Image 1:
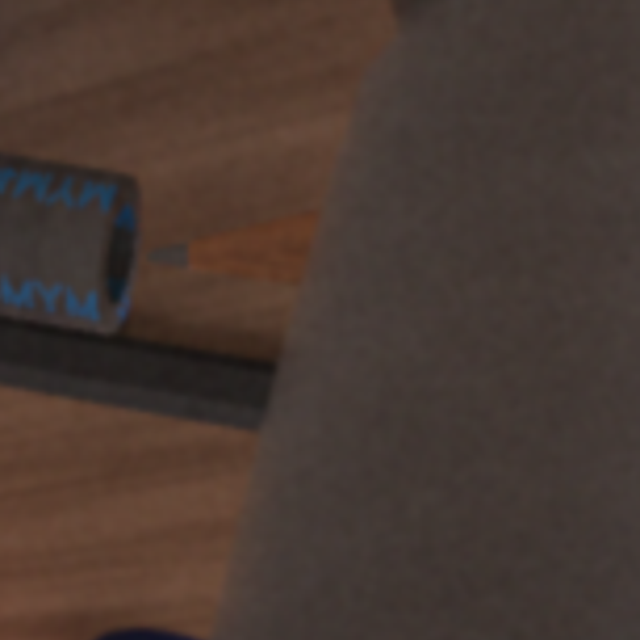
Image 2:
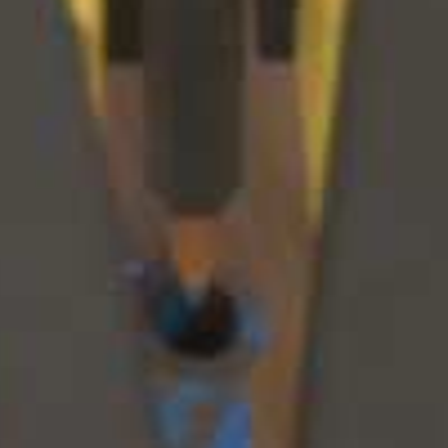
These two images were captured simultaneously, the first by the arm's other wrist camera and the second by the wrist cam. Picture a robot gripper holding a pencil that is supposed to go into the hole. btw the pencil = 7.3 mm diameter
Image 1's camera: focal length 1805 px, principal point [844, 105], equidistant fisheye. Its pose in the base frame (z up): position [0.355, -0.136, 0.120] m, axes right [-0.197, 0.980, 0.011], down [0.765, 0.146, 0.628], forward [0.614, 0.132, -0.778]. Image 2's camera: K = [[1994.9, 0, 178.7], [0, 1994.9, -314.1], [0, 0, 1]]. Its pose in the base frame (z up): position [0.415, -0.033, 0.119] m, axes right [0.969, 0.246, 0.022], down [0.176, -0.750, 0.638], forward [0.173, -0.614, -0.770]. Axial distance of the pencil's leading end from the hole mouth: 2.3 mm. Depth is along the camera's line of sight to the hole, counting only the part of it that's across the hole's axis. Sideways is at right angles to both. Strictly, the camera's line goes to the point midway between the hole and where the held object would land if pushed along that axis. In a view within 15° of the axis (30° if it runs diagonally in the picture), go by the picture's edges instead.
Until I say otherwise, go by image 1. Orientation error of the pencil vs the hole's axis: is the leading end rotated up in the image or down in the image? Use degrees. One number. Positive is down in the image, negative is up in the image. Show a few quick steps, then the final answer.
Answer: Leading end at [147, 256]
10 mm back along its center line: [269, 251]
If it were straight, that would be at [274, 277]
The difference has a component of 24.7 px up in the image
At about 13.52 px/mm, that's 24.7 / 13.52 = 1.8 mm
Its rear end leans asin(1.8 / 10) = 10° that way, so its leading end points down in the image
Final answer: 10
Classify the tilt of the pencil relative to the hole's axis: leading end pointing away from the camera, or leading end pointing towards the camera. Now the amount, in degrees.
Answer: 10 degrees away
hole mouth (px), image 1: [120, 254]
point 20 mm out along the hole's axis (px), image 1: [374, 295]
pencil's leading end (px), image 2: [194, 302]
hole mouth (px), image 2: [194, 315]
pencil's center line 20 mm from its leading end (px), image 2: [194, 145]
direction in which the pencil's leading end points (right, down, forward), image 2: [0.01, 0.78, 0.63]
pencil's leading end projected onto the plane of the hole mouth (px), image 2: [187, 318]
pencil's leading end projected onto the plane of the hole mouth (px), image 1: [119, 251]
